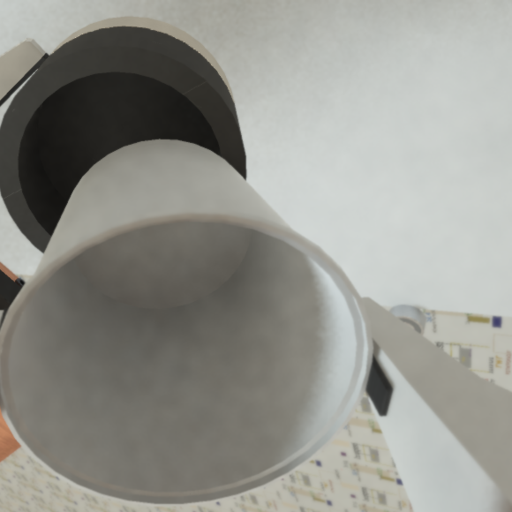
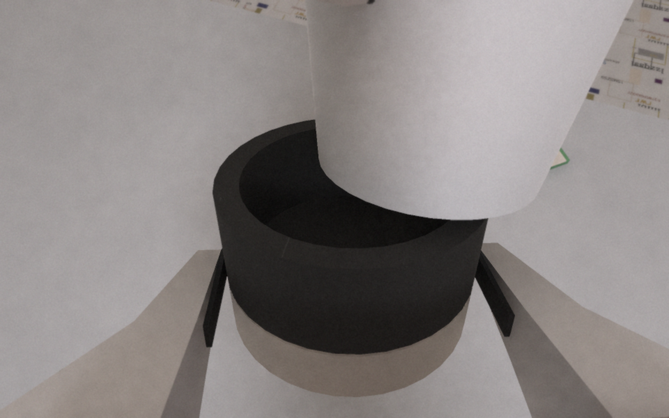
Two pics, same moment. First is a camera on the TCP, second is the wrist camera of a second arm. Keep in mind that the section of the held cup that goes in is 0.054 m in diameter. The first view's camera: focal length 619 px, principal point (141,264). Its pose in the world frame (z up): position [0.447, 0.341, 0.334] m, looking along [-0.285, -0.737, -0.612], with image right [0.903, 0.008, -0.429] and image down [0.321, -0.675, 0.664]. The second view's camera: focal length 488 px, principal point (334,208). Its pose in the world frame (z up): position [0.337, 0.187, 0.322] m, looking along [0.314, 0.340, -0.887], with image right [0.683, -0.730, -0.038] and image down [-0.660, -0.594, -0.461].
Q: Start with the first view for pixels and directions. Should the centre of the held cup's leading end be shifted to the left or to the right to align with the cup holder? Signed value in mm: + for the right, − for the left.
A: -13.5
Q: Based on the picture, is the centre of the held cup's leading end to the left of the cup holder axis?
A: No
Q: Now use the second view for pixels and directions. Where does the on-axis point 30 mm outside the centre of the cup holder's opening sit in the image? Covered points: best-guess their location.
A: (354,59)
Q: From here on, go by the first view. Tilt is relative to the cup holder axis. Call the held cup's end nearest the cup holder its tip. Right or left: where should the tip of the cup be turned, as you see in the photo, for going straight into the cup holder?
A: right
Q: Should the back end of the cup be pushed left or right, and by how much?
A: Left, 6°
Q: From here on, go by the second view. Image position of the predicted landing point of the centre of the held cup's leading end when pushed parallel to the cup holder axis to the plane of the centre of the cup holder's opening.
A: (424,176)
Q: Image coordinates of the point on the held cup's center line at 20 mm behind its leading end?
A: (440,83)
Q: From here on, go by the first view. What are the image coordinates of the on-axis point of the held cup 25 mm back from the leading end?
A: (167,277)
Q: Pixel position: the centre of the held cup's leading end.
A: (160,231)
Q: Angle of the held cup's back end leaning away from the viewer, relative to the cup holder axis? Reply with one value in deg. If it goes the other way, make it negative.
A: -1
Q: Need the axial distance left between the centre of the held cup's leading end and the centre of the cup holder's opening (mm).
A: 4.0
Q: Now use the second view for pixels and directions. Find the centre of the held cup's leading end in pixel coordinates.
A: (426,162)
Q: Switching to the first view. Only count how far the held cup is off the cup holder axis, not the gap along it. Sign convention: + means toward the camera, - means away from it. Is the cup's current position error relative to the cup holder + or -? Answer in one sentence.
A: The error is -.
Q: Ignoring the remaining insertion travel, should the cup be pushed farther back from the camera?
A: No.
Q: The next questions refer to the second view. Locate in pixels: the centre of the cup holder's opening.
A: (351,175)
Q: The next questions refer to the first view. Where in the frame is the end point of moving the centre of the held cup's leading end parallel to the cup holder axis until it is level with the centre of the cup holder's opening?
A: (160,224)
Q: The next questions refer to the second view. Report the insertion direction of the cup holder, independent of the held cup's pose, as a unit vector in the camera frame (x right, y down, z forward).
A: [0.00, 0.81, 0.59]
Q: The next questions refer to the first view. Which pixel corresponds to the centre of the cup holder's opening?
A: (119,176)
